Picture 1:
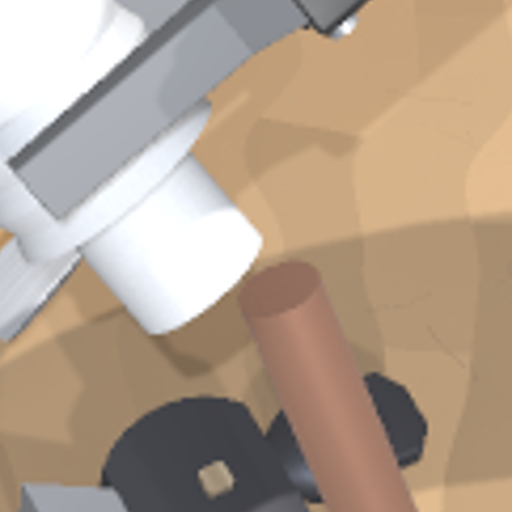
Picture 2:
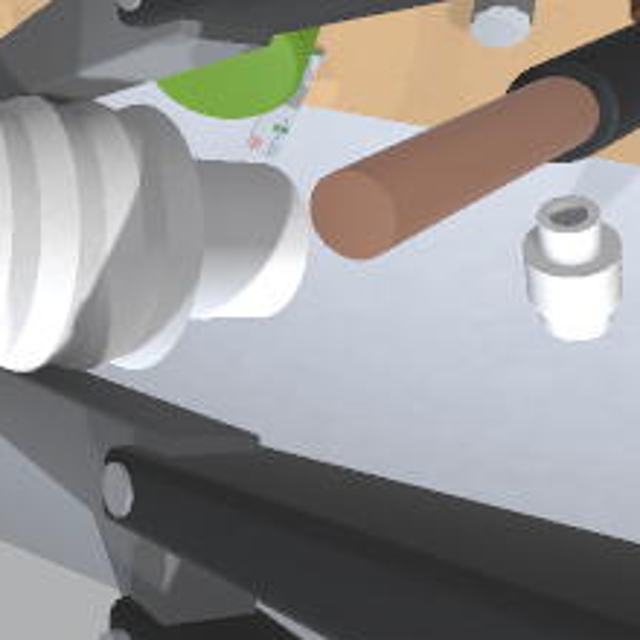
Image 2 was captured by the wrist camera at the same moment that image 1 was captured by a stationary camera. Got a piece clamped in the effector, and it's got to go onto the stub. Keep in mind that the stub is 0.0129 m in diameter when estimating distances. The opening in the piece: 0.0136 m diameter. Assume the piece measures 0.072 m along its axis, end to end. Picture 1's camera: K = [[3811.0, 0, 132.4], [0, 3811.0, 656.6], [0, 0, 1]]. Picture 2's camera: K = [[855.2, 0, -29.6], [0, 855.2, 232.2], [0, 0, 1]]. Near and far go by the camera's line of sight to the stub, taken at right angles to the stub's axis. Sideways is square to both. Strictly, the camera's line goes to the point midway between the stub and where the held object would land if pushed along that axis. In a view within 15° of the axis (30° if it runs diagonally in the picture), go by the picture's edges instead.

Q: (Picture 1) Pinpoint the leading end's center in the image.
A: [204, 284]
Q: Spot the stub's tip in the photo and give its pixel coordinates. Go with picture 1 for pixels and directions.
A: [278, 288]
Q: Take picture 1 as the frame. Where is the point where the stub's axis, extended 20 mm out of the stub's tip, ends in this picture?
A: [233, 183]
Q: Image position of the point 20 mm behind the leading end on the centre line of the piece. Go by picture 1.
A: [118, 183]
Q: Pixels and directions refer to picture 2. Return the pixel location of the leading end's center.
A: [256, 240]
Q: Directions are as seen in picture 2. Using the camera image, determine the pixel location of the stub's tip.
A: [351, 215]
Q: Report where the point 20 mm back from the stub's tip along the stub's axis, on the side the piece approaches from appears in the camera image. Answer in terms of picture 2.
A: [257, 262]
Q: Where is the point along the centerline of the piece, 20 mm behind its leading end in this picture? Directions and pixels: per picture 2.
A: [132, 236]
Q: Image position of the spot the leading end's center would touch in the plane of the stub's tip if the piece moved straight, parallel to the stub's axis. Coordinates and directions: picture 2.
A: [290, 224]
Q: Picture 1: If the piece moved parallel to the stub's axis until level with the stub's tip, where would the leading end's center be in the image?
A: [222, 324]
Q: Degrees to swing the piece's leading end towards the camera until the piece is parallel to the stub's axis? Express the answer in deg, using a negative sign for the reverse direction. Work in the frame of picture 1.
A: -17
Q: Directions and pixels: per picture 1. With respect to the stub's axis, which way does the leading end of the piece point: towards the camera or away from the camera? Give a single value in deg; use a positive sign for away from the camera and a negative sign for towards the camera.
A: -17
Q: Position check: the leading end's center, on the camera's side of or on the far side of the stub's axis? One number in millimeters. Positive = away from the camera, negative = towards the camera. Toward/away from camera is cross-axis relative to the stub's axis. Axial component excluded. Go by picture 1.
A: -2.7
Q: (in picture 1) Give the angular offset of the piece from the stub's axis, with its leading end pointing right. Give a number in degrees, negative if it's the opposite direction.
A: 16
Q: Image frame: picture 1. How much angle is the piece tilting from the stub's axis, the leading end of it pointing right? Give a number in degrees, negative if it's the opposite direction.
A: 16
